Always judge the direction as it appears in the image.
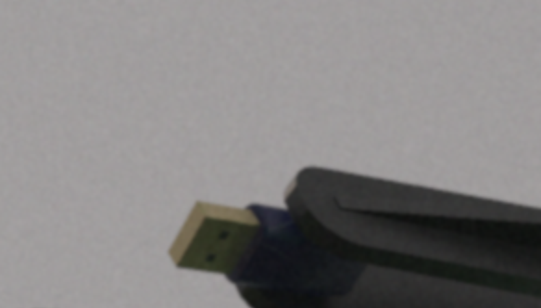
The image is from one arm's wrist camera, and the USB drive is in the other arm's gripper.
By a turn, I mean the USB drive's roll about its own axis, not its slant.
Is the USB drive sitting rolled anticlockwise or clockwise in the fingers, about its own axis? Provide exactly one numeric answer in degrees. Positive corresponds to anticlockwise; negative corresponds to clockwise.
8
